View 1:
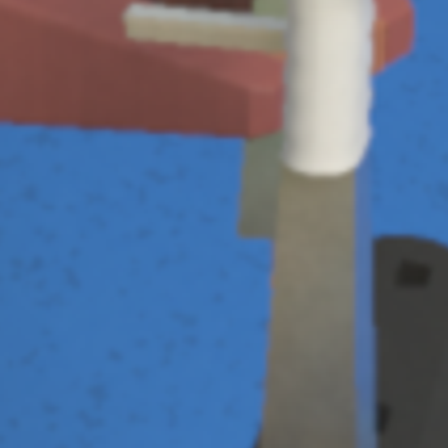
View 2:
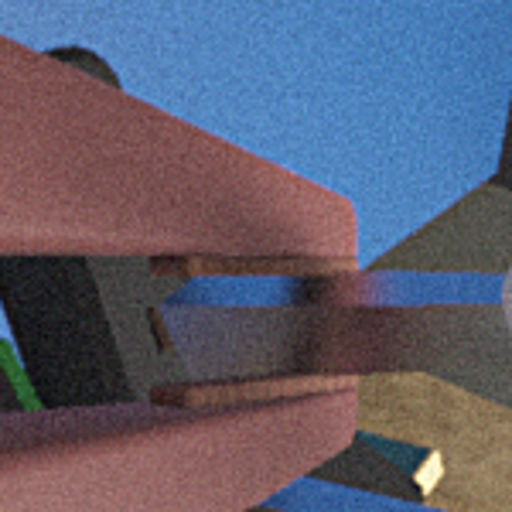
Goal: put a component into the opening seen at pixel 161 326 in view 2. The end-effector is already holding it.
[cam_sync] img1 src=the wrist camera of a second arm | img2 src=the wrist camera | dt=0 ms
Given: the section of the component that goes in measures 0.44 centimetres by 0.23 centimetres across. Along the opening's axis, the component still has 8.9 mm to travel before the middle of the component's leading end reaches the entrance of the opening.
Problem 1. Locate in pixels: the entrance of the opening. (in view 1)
(369, 416)

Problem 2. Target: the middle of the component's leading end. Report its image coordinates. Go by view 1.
(290, 277)

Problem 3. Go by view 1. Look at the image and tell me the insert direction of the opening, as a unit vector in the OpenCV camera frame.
[-0.03, 0.91, 0.41]

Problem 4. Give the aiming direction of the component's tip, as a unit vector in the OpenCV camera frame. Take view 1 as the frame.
[-0.04, 0.93, 0.37]

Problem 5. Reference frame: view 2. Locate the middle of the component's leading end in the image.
(164, 325)

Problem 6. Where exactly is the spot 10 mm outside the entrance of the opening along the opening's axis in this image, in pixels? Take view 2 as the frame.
(230, 329)

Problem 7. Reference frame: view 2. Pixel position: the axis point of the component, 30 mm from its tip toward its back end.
(437, 321)

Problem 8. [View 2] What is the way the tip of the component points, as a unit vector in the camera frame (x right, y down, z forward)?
[-0.76, 0.04, 0.65]

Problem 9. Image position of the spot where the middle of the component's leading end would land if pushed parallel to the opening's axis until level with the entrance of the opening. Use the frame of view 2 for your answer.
(104, 322)

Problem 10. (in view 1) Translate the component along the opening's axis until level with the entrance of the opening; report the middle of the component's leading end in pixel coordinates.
(288, 379)

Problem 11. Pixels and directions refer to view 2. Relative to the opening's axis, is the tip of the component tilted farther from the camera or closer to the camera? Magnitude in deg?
Farther, 1.0°

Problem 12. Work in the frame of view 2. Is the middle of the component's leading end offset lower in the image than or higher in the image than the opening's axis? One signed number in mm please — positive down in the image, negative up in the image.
-0.1

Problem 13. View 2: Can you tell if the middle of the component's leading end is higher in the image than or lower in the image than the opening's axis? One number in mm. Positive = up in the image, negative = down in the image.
0.1

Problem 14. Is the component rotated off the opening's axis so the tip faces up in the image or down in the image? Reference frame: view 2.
Down

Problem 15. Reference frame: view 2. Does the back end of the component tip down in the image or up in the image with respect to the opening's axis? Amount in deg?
Up, 2.3°

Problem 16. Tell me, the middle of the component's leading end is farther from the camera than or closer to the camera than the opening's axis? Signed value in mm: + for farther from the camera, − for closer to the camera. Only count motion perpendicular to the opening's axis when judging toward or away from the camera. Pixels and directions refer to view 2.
-7.7

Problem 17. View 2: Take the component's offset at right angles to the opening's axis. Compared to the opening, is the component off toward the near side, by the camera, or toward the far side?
Toward the near side, 7.7 mm.
